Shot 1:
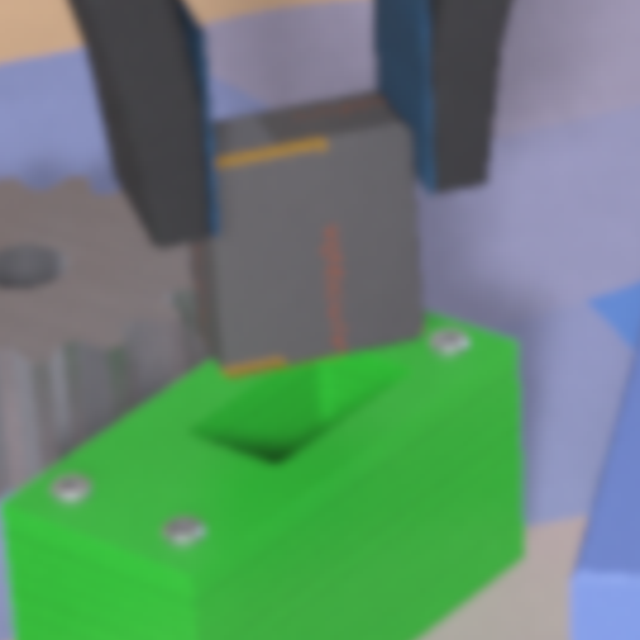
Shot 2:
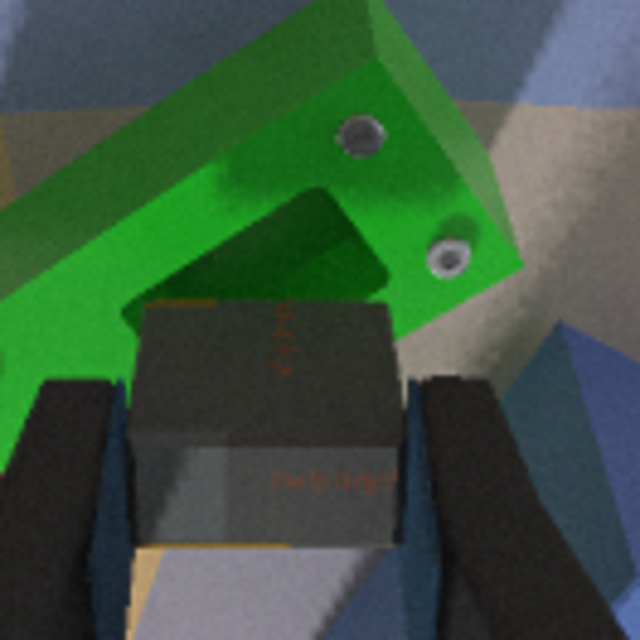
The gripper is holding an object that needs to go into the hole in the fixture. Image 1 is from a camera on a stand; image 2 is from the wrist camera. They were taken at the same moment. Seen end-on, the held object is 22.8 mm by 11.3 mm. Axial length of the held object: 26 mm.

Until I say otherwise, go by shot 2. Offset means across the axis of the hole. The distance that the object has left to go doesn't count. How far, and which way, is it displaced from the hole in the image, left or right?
1.3 mm right

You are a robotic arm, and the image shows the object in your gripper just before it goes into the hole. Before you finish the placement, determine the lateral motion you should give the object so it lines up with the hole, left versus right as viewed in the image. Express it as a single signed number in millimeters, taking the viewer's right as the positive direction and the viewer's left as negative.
-1.3 mm

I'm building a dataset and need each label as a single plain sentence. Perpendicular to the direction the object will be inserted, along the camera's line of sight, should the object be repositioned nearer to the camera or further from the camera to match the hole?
It should be repositioned nearer to the camera.

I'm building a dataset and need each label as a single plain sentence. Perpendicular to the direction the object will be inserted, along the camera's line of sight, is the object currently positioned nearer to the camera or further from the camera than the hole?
It is positioned further from the camera.

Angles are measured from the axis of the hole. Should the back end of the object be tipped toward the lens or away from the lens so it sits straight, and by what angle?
Away from the lens, 2.9°

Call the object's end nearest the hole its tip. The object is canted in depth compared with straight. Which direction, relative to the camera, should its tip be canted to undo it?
Toward the camera

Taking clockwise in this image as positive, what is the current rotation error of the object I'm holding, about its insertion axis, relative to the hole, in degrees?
+34.9°

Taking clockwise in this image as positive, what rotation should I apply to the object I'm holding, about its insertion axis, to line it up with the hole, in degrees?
-34.9°
